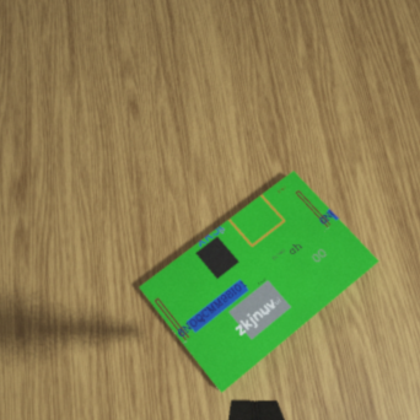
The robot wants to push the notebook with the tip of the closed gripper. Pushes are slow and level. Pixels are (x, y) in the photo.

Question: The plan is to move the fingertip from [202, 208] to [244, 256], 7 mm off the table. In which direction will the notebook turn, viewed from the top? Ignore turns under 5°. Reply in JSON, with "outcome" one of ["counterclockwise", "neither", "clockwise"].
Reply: {"outcome": "neither"}
